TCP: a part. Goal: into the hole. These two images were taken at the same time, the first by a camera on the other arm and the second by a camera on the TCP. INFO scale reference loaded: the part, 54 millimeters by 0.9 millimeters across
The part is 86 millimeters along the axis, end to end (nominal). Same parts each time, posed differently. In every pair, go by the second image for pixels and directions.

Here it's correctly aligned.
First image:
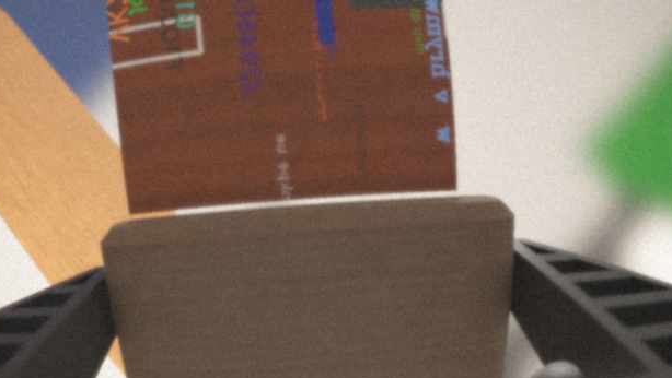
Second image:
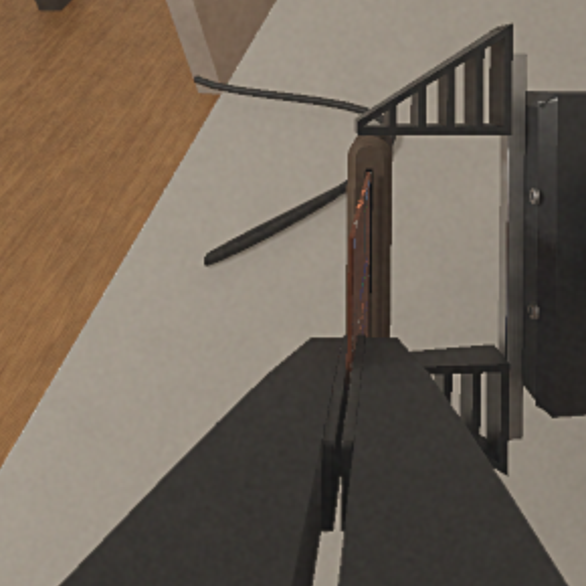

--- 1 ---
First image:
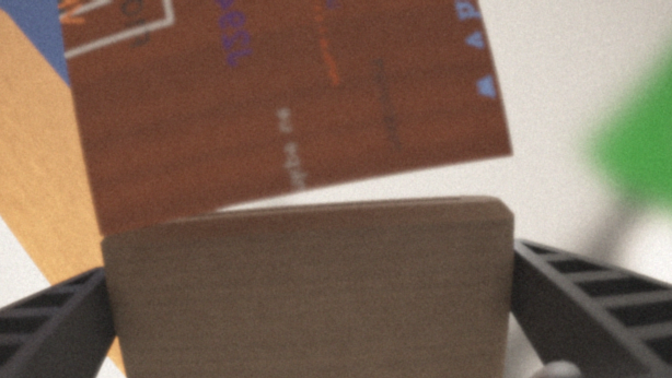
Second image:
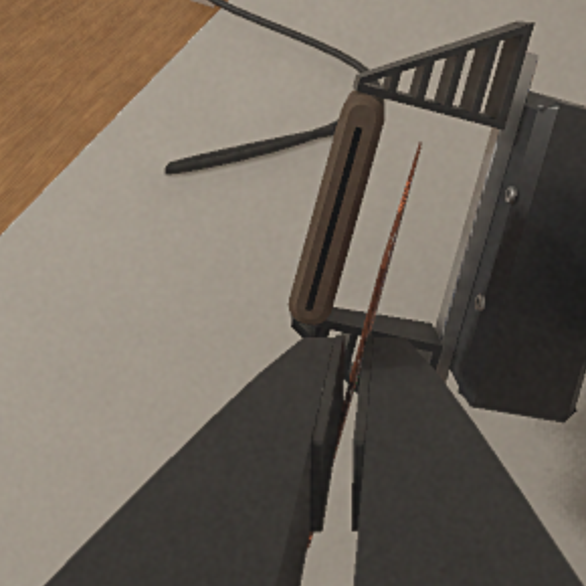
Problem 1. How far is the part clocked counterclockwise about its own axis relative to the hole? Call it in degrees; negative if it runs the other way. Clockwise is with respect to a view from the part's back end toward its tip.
1

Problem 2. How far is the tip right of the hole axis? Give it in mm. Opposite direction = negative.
18.1

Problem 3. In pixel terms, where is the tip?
(396, 231)

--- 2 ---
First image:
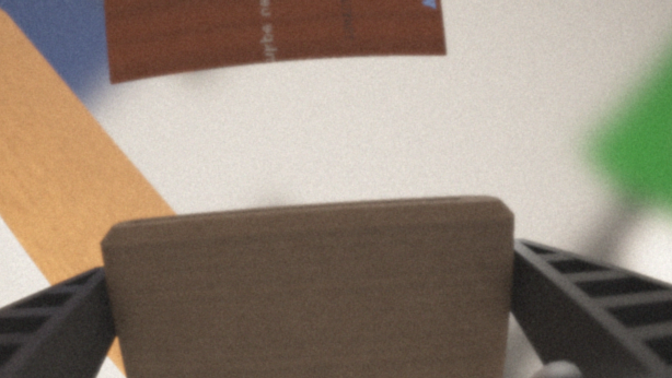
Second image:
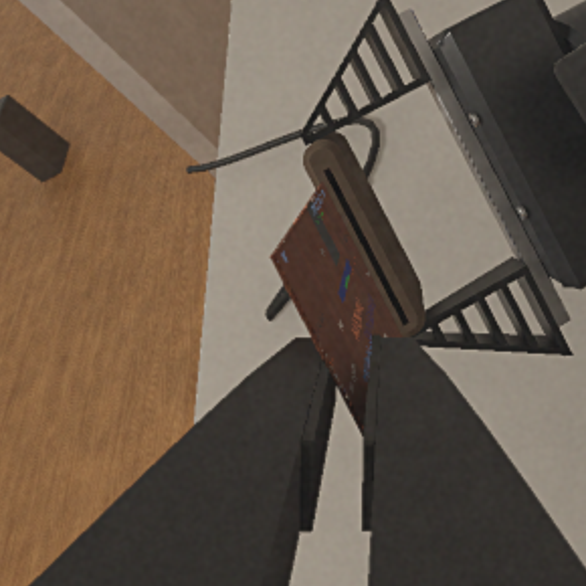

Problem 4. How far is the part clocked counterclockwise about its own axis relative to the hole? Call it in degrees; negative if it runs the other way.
0

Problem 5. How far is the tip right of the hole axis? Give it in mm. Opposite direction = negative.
0.5

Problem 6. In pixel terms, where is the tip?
(365, 266)
